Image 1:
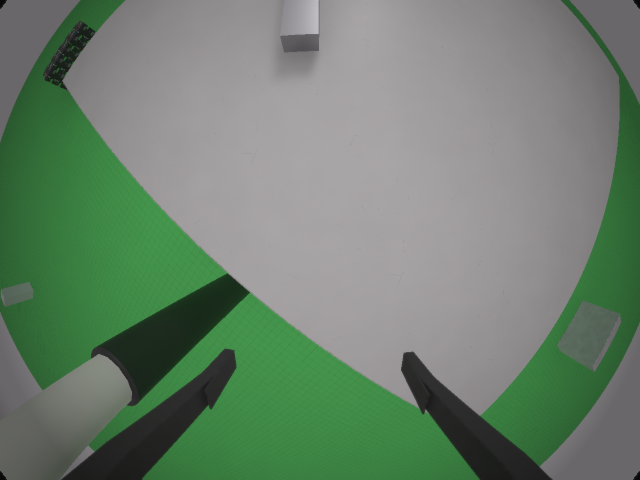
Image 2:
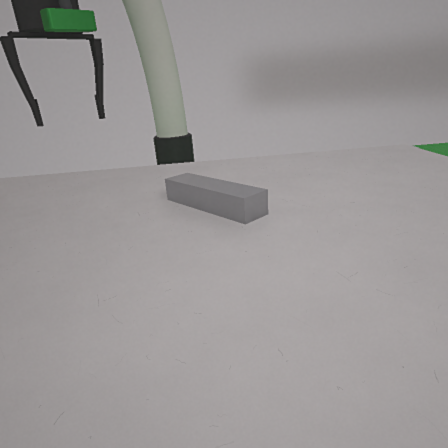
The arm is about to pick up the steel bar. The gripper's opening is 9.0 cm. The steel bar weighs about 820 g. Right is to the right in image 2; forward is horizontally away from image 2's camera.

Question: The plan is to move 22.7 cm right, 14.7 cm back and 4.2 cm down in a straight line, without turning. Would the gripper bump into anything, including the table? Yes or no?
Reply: No
